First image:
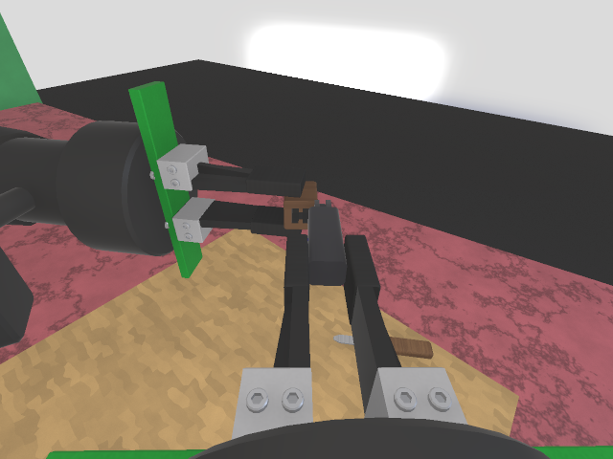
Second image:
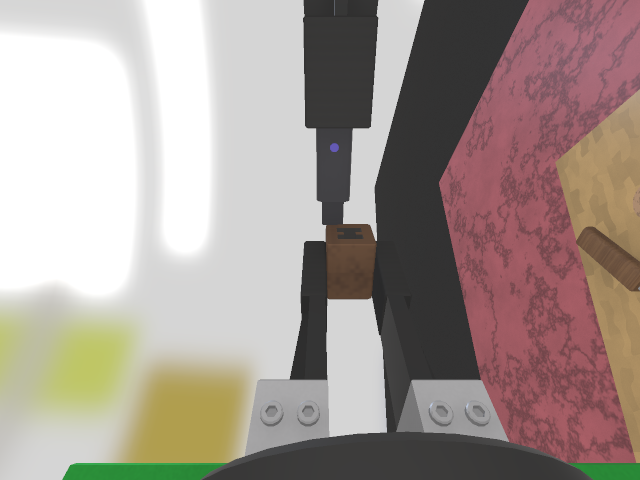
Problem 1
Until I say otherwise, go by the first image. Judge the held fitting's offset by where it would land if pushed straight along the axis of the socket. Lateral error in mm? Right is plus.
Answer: 12 mm
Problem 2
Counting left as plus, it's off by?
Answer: -12 mm
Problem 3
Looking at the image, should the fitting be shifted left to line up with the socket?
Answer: Yes
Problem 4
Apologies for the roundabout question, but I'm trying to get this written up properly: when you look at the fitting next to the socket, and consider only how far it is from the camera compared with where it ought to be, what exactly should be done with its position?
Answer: Move it farther from the camera
